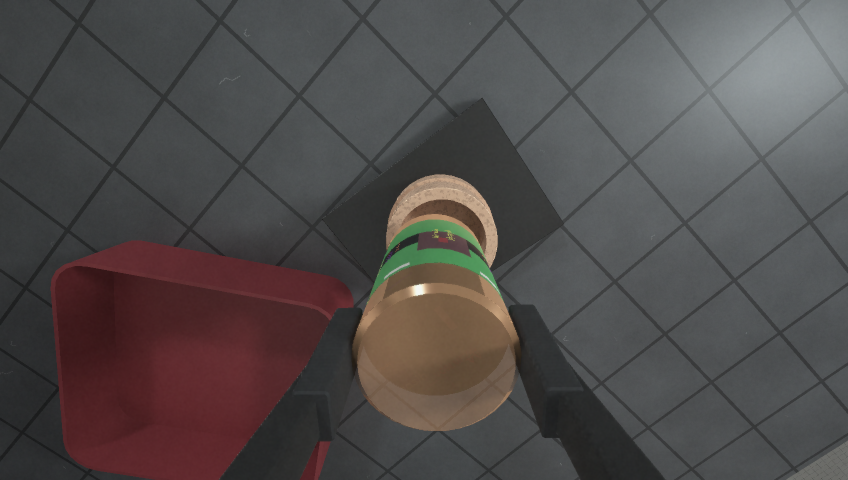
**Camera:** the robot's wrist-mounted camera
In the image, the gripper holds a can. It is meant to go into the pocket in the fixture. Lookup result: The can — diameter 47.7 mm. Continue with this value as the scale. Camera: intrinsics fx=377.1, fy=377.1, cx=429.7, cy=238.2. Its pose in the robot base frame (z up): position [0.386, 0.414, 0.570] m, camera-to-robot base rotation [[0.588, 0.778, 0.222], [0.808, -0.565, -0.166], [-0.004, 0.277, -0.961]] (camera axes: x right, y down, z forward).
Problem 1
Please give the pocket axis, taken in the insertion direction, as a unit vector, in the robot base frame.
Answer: [0.00, 0.00, -1.00]
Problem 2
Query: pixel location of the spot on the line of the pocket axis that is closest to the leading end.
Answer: (442, 253)
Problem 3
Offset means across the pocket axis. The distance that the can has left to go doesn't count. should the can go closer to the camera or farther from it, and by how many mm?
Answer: closer to the camera, 2.9 mm
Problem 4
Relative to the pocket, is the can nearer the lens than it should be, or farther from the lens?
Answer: Farther
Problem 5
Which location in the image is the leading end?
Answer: (434, 259)
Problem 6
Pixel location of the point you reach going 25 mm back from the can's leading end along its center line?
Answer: (434, 278)
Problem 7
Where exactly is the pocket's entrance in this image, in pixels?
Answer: (441, 243)
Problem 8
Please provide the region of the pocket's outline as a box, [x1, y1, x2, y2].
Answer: [397, 199, 486, 284]
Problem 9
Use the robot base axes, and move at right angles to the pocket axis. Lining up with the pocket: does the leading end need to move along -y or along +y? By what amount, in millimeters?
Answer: 5.2 mm +y
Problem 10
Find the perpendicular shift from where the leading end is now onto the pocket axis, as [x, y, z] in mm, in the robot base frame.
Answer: [-0.1, 5.2, 0.0]
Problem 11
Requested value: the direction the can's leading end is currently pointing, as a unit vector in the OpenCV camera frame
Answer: [0.00, -0.28, 0.96]
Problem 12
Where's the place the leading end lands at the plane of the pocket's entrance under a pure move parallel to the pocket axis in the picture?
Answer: (434, 249)
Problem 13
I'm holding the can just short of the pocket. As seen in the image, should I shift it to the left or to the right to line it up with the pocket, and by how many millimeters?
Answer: To the right, 4.3 mm
